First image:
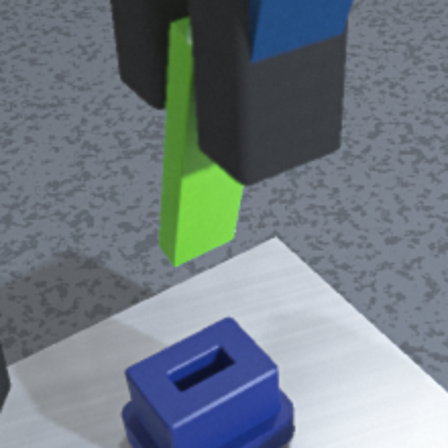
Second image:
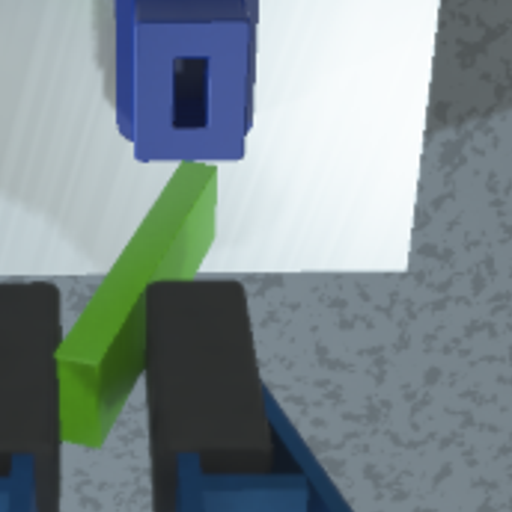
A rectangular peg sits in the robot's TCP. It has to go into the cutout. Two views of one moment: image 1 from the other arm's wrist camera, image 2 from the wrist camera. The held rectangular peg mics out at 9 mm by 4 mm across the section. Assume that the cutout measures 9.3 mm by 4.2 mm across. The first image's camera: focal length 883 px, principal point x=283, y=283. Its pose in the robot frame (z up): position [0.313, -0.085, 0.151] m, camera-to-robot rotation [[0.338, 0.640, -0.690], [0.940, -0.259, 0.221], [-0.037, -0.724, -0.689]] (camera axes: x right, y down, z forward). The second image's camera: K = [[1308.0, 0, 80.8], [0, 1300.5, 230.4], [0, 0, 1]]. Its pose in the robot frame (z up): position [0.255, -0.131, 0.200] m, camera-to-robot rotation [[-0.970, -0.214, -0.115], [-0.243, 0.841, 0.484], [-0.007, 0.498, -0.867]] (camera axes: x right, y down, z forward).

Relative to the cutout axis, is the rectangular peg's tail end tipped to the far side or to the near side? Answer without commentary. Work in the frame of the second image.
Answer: near side
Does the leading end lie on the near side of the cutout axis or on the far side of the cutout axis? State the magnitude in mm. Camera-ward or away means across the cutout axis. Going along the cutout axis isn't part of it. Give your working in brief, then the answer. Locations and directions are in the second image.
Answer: The second image: leading end at x=199, y=199, cutout at x=191, y=93
The first image: leading end at x=196, y=242, cutout at x=200, y=368
Let g be the gap along the axis, d the offset away from the second image's camera, and s the offset to the right in the second image
s ≈ -1.0 mm
In the second image it looks 11.2 mm out along the axis: 0.41 g + 0.91 d + 0.01 s = 11.2
In the first image it looks 16.0 mm out along the axis: 0.66 g + 0.42 d + 0.62 s = 16.0
Solving: g = 24.3 mm, d = 1.4 mm
Answer: far side, 1.4 mm
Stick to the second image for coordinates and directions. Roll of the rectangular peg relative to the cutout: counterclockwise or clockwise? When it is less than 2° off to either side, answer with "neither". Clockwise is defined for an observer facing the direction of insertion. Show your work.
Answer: Across its leading end, its midline runs from x=181, y=196 to x=217, y=202
Matched to the cutout, that would run from x=181, y=196 to x=217, y=202
So it's rolled about 0°
Answer: neither
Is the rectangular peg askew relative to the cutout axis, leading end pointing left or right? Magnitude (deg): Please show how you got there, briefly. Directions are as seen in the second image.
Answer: Leading end at x=199, y=199
30 mm back along its center line: x=107, y=351
If it were straight, that would be at x=223, y=363
The difference has a component of 113.2 px left
At about 11.5 px/mm, that's 113.2 / 11.5 = 9.8 mm
Its tail end leans asin(9.8 / 30) = 19° that way, so its leading end points right
Answer: right, 19°
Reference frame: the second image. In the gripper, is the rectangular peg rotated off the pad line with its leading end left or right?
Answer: right
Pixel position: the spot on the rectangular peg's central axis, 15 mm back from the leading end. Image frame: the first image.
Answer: x=204, y=172
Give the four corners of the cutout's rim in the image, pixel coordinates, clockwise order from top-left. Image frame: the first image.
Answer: x=166, y=373, x=220, y=345, x=235, y=362, x=180, y=391
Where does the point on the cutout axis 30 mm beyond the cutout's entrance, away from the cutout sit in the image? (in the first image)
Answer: x=176, y=208
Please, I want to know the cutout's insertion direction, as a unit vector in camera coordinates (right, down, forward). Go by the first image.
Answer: [0.04, 0.72, 0.69]
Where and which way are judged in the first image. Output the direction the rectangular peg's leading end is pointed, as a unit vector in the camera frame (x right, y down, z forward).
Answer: [-0.15, 0.50, 0.86]
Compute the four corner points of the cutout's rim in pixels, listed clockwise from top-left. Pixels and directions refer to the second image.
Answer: x=174, y=58, x=209, y=57, x=207, y=127, x=173, y=128
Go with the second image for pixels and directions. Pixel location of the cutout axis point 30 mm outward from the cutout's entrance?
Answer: x=210, y=212
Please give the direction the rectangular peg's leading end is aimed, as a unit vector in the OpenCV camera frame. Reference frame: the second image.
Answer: [0.34, -0.47, 0.82]
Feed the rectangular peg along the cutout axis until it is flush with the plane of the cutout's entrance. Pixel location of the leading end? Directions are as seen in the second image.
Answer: x=185, y=106
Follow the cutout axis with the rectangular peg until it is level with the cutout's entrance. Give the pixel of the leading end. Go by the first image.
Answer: x=213, y=365
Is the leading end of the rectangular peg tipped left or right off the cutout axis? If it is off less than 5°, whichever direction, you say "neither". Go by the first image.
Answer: left
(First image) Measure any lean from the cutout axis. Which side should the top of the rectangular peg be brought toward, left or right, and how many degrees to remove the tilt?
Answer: Left, 8°
